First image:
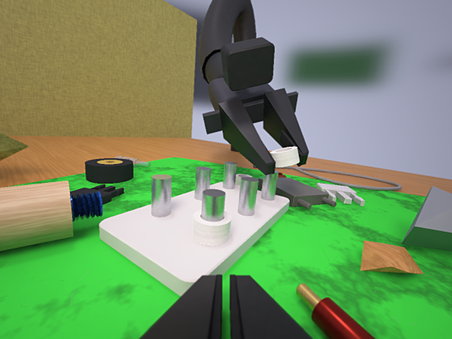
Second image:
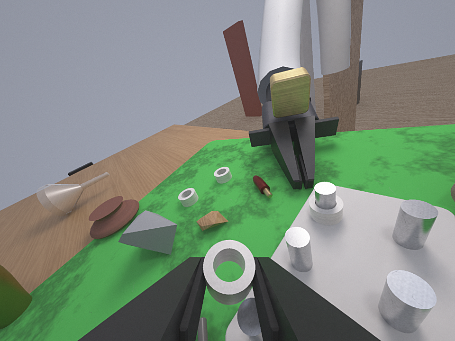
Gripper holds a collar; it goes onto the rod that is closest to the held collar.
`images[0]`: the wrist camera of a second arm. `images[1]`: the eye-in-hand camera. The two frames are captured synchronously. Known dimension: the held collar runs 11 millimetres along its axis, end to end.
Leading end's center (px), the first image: (286, 163)
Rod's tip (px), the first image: (271, 170)
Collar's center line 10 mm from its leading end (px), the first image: (283, 151)
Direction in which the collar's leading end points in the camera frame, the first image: [0.24, 0.95, 0.18]
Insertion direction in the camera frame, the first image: [-0.08, 0.97, 0.21]
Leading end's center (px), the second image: (229, 276)
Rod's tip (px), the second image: (251, 315)
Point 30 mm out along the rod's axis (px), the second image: (228, 279)
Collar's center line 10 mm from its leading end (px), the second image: (229, 265)
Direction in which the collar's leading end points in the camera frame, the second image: [0.00, 0.81, 0.59]
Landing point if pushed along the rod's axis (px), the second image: (235, 285)
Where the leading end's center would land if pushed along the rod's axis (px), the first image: (284, 174)
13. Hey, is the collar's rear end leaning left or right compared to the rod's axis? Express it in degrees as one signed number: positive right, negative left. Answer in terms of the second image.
18
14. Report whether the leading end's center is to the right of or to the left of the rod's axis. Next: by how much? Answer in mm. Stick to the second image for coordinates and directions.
Left, 6.5 mm
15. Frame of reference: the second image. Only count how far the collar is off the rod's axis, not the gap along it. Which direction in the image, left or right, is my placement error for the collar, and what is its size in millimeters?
Left, 6.5 mm
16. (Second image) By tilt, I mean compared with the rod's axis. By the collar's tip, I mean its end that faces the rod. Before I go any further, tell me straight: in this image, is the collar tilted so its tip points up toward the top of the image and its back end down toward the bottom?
Yes
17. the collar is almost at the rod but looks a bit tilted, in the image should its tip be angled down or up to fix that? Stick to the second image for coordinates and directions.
its tip should be angled down.
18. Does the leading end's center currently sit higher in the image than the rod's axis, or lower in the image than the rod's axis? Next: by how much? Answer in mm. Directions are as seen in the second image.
Higher, 11.7 mm
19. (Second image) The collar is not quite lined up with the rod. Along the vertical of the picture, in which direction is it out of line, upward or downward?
Upward
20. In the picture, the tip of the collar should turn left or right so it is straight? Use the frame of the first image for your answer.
left
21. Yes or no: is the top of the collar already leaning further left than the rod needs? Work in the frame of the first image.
yes
